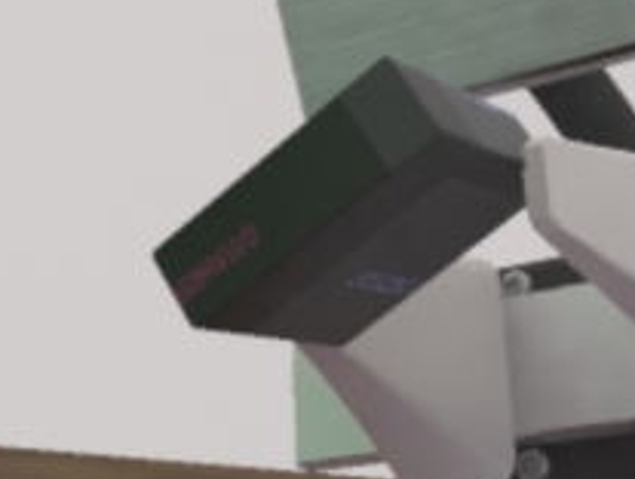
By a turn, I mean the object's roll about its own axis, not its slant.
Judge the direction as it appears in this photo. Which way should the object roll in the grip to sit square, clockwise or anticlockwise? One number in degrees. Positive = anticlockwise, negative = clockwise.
-26
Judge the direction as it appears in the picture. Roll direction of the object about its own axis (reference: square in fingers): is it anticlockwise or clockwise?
Anticlockwise
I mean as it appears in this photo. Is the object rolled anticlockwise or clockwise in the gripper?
Anticlockwise
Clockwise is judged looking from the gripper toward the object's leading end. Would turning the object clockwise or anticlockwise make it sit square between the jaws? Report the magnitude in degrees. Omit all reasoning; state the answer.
Anticlockwise, 26°
